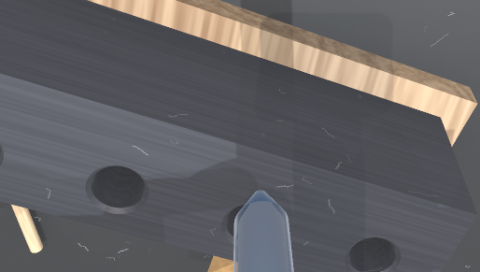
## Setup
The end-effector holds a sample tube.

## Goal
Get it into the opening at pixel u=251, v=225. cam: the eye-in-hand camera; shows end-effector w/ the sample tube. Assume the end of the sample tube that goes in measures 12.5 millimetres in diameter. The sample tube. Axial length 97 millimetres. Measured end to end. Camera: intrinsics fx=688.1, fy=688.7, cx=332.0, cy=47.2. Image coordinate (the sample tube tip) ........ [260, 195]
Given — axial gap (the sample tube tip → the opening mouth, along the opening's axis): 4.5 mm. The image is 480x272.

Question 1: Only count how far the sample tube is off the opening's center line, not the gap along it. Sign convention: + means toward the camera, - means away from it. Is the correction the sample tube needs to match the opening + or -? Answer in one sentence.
The correction is -.

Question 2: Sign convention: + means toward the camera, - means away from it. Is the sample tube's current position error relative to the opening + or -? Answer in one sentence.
The error is +.

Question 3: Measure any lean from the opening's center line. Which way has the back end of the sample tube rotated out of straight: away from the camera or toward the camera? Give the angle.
Toward the camera, 5°

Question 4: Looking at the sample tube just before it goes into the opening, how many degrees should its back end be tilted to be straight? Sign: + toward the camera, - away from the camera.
-5°

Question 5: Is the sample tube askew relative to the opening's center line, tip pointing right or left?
left

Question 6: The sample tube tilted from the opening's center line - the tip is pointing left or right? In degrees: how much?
left, 3°

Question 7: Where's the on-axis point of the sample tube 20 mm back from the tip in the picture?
[262, 248]

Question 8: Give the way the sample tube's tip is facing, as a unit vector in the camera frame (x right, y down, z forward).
[-0.12, -0.38, 0.92]

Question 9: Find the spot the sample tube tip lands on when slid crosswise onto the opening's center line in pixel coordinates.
[250, 238]

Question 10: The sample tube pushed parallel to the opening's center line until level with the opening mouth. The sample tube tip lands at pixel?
[260, 183]

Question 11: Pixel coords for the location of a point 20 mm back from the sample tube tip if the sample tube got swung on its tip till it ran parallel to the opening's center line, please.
[258, 255]
